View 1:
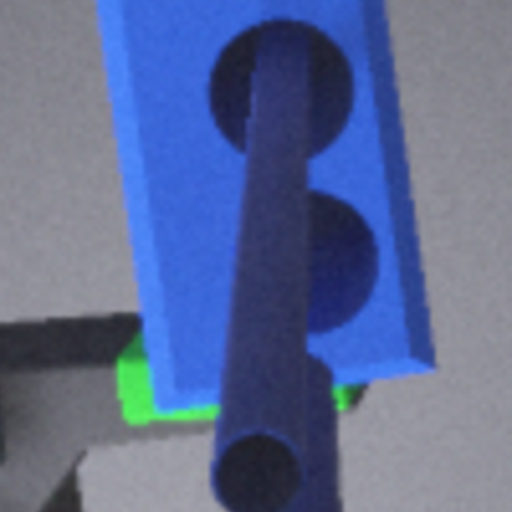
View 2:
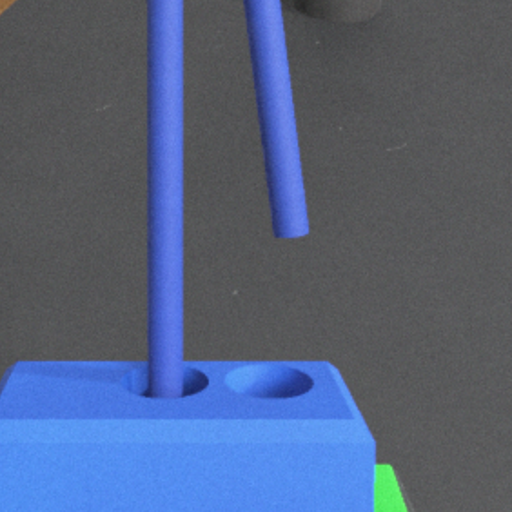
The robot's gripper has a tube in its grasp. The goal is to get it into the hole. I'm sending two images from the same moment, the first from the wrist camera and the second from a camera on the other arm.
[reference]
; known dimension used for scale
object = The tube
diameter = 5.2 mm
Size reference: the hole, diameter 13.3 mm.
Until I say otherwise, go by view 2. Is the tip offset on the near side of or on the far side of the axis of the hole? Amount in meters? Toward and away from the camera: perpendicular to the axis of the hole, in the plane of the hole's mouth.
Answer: 0.000 m
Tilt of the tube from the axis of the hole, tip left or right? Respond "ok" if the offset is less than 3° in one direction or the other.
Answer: Right
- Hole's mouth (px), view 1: [305, 262]
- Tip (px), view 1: [303, 386]
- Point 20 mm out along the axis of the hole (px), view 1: [304, 338]
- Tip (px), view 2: [291, 233]
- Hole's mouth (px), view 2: [269, 380]
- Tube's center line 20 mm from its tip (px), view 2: [274, 99]
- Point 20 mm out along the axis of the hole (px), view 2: [270, 250]
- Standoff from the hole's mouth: 0.023 m
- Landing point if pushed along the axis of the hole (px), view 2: [289, 382]
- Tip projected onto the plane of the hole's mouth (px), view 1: [305, 295]
